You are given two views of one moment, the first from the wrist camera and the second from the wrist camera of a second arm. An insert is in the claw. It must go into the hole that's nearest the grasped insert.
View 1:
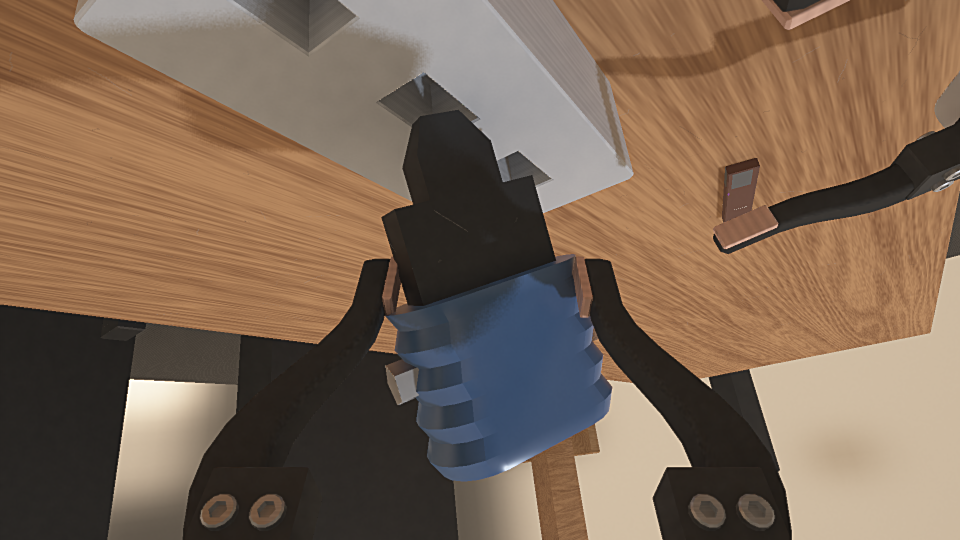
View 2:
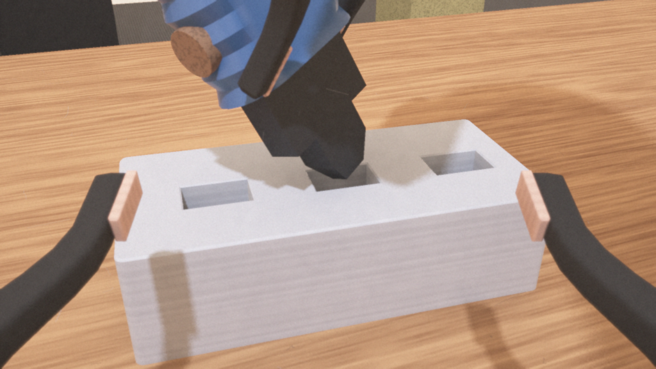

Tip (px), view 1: (435, 117)
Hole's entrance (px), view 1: (430, 111)
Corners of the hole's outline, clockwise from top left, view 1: (378, 102), (423, 74), (478, 119), (435, 142)
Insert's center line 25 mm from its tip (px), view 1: (461, 206)
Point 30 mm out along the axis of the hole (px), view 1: (439, 206)
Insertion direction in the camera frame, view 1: [-0.12, -0.92, 0.37]
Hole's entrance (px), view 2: (342, 176)
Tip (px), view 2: (348, 169)
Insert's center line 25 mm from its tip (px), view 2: (316, 112)
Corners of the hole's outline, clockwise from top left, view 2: (306, 170), (366, 163), (380, 182), (316, 191)
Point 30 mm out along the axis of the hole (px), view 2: (344, 99)
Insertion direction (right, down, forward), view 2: [0.00, 0.87, 0.49]
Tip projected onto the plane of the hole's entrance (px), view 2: (348, 179)
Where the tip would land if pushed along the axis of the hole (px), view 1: (434, 105)
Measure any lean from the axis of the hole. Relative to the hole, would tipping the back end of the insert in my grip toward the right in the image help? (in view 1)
No
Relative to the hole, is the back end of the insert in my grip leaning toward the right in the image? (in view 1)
Yes
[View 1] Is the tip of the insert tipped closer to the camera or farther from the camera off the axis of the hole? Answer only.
Closer
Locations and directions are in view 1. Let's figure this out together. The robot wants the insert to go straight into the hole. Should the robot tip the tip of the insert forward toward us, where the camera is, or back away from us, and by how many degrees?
Back away from us, 25 degrees.
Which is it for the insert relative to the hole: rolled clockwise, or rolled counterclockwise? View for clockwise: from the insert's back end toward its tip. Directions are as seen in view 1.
Counterclockwise
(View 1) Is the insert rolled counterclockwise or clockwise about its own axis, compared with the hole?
Counterclockwise
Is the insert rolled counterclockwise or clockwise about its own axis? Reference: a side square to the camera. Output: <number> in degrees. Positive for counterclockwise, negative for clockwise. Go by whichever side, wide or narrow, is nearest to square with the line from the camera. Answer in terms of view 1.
-24
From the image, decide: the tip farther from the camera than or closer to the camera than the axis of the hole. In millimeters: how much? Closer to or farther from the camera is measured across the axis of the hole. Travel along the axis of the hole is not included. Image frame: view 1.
2.4 mm closer
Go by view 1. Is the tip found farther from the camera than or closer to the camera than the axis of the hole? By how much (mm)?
2.4 mm closer
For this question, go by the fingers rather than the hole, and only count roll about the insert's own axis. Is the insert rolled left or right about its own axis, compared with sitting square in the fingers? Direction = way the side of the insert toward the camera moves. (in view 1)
Right
